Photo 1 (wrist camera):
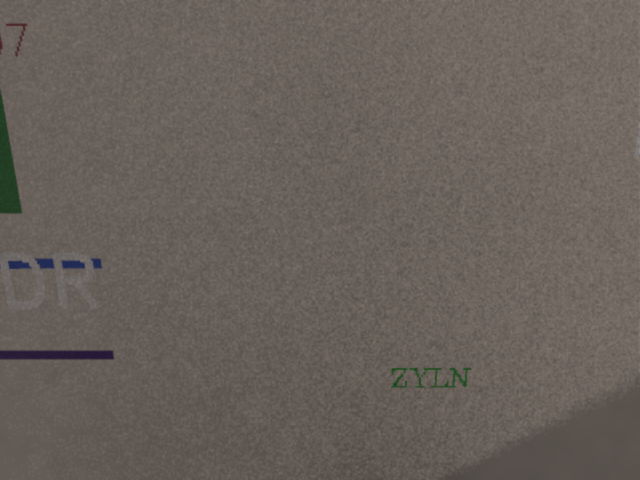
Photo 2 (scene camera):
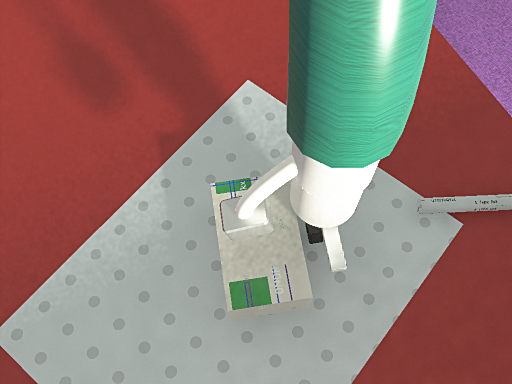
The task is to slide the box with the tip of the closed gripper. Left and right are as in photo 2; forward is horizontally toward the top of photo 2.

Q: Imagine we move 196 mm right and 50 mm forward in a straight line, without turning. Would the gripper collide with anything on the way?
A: Yes.
